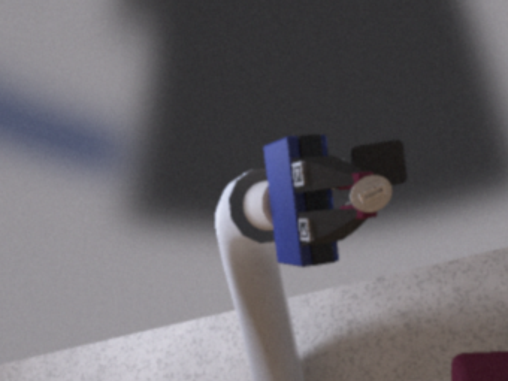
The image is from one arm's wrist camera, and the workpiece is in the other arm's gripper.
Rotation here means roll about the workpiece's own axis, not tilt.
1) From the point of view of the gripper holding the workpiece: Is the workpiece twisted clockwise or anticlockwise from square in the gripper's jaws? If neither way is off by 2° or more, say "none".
clockwise

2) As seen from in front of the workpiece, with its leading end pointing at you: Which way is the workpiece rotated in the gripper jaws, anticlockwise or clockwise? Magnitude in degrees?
18° anticlockwise
